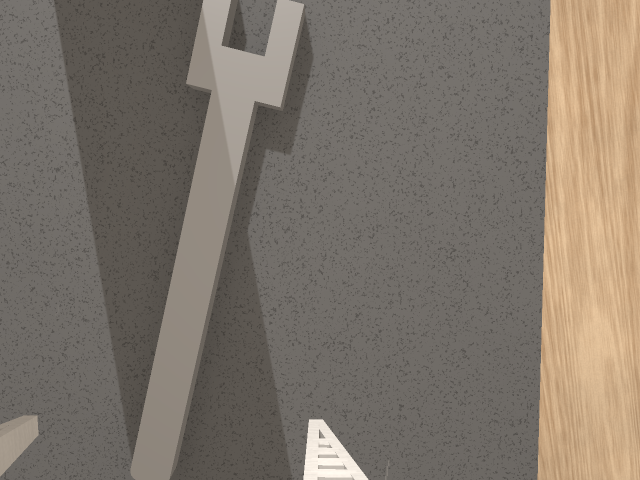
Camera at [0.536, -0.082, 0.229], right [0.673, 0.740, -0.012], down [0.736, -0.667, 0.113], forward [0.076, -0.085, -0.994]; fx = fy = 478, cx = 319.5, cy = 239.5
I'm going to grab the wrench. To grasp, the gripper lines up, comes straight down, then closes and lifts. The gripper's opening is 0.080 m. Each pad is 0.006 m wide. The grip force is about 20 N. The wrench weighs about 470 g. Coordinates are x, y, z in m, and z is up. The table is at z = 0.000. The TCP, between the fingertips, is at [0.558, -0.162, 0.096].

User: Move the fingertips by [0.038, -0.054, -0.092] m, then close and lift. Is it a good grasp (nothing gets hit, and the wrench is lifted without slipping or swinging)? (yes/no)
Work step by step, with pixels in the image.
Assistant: Open fingertips: [126, 456] and [286, 458]
Their height above the table: 0.005 m
Way in: clear.
The fingers overlap it by 0.007 m from their tips.
Width at the pads: 0.019 m
Once gripped, the pads press on it about 5° from head-on.
Weight: about 470 g
Center of mass: [206, 228], 0.119 m horizontally from the middle of where it's gripped
That's more twist than the pads can resist.
Answer: no

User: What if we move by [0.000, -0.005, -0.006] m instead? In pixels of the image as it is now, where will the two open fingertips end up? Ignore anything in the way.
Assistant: [38, 425] and [297, 429]
